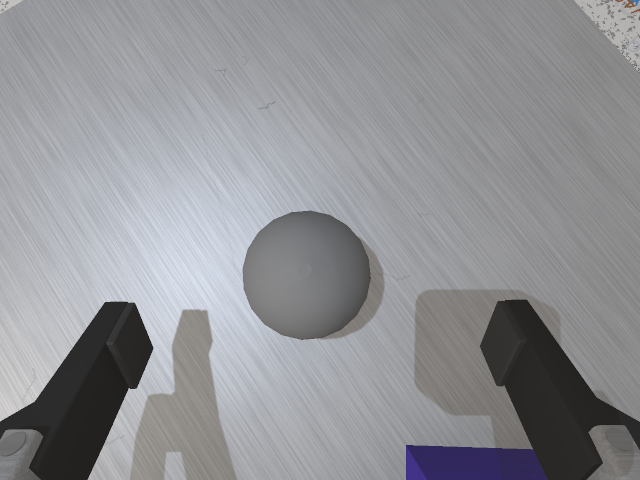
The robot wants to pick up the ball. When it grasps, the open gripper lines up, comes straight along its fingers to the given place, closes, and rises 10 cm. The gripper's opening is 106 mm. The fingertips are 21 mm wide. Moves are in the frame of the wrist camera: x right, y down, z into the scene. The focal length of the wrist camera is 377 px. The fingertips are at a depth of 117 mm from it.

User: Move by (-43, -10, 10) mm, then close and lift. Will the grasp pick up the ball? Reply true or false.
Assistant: false

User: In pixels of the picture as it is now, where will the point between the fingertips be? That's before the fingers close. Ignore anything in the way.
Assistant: (190, 287)

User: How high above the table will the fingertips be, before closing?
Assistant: 23 mm
